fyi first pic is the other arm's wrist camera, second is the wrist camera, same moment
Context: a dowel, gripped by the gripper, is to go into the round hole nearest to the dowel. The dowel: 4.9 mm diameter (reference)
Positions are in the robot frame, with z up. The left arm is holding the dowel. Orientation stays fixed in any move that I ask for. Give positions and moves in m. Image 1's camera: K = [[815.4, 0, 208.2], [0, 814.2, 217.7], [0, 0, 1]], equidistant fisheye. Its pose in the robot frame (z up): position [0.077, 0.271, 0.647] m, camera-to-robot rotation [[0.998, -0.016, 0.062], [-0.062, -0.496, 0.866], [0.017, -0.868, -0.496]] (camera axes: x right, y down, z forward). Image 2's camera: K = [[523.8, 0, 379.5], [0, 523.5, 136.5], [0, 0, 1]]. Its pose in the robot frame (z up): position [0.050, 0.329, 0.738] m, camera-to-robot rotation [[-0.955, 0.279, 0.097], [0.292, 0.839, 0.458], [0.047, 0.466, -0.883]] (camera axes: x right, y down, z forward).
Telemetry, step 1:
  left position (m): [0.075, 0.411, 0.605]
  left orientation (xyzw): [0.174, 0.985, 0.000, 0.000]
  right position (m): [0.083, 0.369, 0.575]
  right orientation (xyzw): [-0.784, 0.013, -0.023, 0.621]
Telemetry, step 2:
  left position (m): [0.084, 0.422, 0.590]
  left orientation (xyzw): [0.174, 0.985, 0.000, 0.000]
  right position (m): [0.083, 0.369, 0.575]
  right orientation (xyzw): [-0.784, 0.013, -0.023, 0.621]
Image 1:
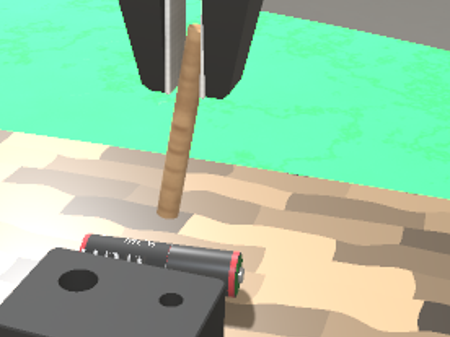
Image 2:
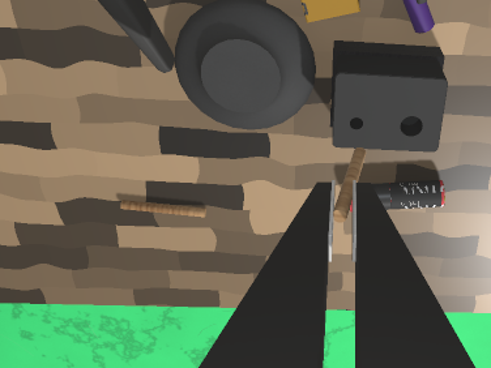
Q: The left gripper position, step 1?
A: [0.075, 0.411, 0.605]

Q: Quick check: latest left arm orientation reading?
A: [0.174, 0.985, 0.000, 0.000]

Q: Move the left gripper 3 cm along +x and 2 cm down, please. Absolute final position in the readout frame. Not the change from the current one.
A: [0.114, 0.422, 0.570]
